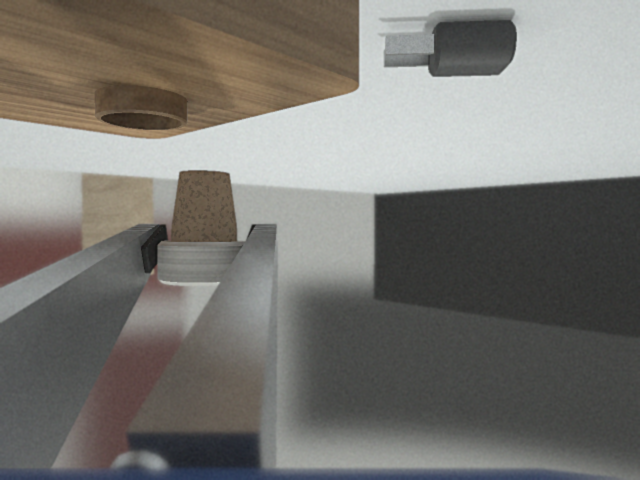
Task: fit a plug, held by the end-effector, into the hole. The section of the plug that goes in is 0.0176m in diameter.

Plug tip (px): (204, 172)
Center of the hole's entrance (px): (142, 121)
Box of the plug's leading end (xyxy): [179, 170, 229, 175]
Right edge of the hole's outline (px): (182, 124)
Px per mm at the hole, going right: 4.4
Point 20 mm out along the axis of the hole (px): (143, 204)
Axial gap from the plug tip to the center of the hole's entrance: 10.5 mm
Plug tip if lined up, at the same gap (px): (143, 165)
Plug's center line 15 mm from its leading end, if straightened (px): (205, 227)
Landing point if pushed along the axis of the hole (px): (204, 134)
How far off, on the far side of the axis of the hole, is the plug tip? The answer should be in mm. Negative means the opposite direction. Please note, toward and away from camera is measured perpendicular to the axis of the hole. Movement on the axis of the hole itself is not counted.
11.8
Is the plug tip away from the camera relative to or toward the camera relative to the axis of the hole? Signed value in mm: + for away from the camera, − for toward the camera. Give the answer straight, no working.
11.8
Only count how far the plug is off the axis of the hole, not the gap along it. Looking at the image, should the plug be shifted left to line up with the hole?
Yes
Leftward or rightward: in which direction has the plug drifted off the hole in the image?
Rightward
